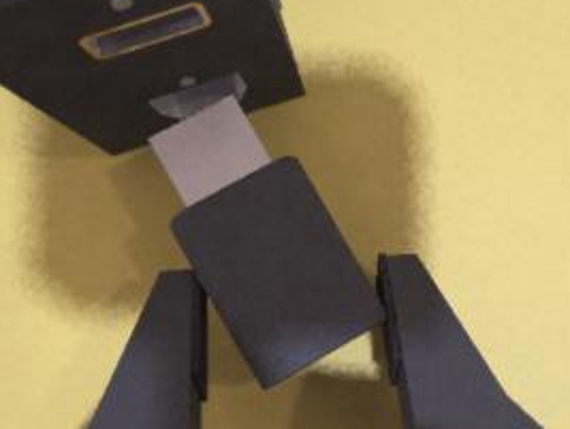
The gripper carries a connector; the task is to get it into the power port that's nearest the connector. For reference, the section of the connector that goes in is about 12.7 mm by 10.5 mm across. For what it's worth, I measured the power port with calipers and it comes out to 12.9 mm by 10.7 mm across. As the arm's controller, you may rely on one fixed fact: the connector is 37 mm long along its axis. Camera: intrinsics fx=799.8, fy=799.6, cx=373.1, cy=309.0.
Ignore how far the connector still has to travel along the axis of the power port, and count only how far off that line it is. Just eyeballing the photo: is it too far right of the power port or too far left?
It's too far left.
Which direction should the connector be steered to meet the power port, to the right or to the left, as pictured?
It should be steered to the right.
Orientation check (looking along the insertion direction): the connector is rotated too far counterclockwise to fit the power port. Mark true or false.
False
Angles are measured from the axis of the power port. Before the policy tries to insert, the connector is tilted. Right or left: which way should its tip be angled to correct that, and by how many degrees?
Right, 13 degrees
